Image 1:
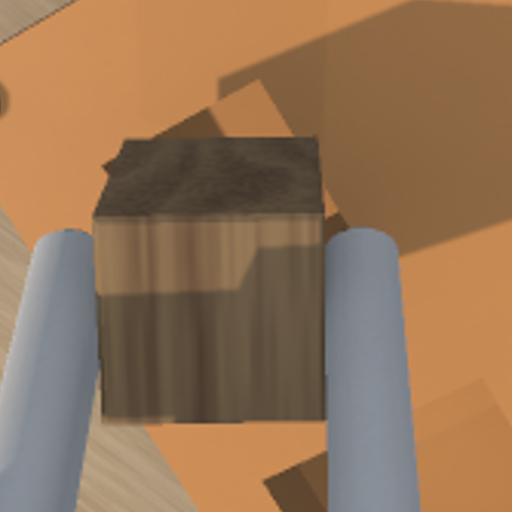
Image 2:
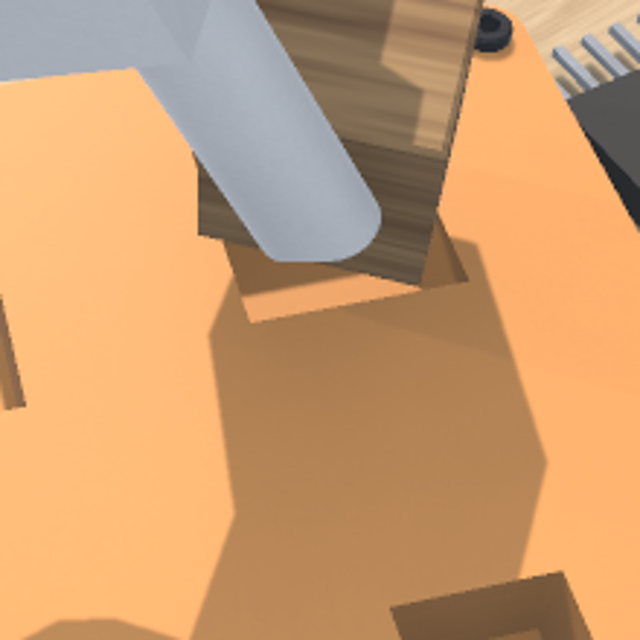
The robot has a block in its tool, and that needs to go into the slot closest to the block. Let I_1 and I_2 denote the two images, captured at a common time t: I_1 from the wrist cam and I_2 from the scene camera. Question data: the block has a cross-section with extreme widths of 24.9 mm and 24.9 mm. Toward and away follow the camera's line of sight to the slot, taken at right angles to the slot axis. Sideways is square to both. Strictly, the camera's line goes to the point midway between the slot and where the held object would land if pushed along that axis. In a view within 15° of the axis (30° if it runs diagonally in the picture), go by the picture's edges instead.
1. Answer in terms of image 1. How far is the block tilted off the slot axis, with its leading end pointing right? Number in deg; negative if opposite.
-7
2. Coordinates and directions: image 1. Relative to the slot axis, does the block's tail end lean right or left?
right
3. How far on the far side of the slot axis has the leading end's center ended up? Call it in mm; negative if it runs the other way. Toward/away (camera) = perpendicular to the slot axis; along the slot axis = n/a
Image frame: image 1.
-0.6
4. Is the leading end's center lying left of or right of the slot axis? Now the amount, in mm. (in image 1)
right, 0.9 mm
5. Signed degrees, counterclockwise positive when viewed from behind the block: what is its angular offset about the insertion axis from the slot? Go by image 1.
-30
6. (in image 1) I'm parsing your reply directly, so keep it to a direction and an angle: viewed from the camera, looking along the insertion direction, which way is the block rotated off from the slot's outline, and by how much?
clockwise 30°
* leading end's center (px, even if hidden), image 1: (223,225)
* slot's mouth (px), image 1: (227,200)
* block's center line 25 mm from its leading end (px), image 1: (211,318)
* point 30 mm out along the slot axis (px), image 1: (181,300)
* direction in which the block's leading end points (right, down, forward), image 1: [-0.02, -0.20, 0.98]
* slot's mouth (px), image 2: (325,214)
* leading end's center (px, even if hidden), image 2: (332,172)
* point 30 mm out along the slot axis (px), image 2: (352,37)
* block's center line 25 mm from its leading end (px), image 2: (346,39)
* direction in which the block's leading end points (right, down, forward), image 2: [0.07, 0.57, 0.82]
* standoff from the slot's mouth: 8.9 mm
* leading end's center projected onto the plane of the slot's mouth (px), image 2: (324,221)
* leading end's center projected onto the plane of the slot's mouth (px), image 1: (234,200)
